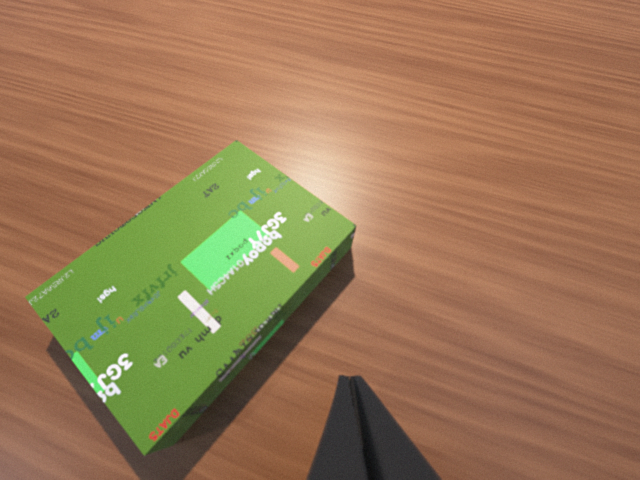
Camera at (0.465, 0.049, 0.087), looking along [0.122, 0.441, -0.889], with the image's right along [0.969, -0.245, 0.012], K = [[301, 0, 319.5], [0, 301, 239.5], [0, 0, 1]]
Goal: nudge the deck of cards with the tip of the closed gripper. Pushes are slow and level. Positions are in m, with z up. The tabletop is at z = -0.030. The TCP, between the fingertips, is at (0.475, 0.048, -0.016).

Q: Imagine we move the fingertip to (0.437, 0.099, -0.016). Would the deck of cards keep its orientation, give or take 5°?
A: Yes.

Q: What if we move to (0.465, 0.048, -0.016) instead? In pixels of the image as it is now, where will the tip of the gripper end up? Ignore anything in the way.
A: (317, 399)

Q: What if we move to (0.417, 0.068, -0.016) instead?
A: (152, 371)

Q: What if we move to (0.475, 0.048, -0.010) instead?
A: (350, 390)

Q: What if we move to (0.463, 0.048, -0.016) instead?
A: (309, 402)

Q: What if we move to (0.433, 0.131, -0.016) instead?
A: (193, 198)
